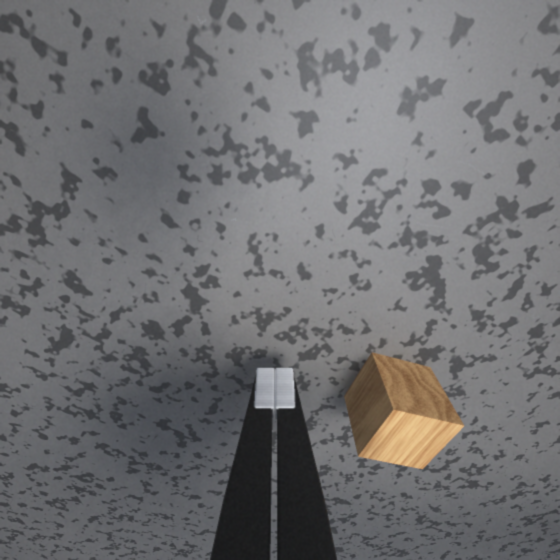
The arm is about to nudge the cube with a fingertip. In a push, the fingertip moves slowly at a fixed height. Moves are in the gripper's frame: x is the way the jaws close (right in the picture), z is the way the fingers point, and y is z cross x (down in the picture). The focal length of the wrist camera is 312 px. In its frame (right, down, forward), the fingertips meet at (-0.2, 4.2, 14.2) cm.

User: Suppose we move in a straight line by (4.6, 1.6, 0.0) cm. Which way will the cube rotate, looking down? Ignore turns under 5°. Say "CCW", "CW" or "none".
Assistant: none

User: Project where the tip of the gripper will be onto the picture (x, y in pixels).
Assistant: (371, 397)

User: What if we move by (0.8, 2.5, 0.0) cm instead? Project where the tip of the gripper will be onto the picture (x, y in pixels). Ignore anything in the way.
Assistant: (291, 408)
